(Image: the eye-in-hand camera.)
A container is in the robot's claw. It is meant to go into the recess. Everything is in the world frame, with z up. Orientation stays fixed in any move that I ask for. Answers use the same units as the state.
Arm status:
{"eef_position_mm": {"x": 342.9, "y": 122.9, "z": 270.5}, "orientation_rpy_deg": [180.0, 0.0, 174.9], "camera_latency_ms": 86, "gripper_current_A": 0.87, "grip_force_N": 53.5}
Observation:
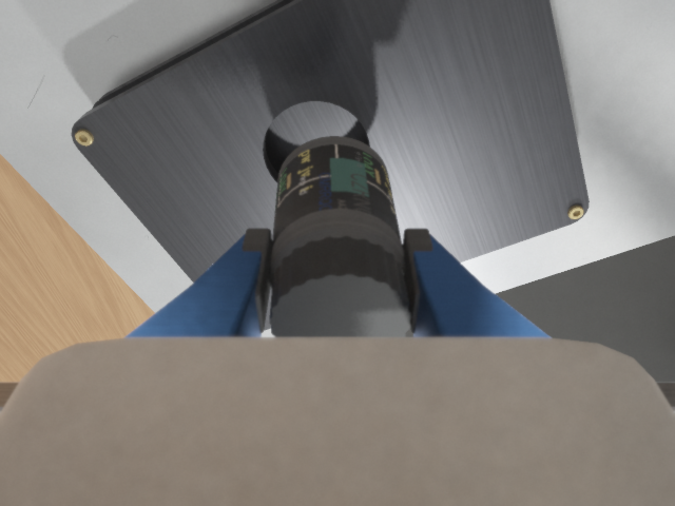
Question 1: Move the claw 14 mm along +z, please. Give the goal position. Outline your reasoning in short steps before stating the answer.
Now at {"x": 342.9, "y": 122.9, "z": 270.5}
Move by {"x": 0.0, "y": 0.0, "z": 14.0}
x: 342.9 + 0.0 = 342.9
y: 122.9 + 0.0 = 122.9
z: 270.5 + 14.0 = 284.5
Answer: {"x": 342.9, "y": 122.9, "z": 284.5}
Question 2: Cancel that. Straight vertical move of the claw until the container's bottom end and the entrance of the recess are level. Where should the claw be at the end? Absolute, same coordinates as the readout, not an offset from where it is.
{"x": 342.9, "y": 122.9, "z": 249.9}
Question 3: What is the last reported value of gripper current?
0.87 A
